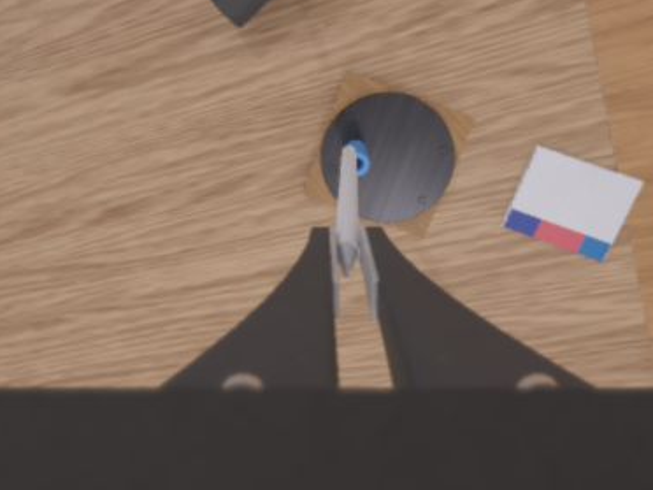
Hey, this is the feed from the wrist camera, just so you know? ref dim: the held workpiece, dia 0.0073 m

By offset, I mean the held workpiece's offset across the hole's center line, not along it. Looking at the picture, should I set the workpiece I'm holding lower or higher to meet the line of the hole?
lower
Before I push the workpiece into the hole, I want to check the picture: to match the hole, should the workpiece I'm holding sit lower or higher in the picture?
lower
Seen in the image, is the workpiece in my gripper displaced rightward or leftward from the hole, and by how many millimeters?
Leftward, 5.3 mm
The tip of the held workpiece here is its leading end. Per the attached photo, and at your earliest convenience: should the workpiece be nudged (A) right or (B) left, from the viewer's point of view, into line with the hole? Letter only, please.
A
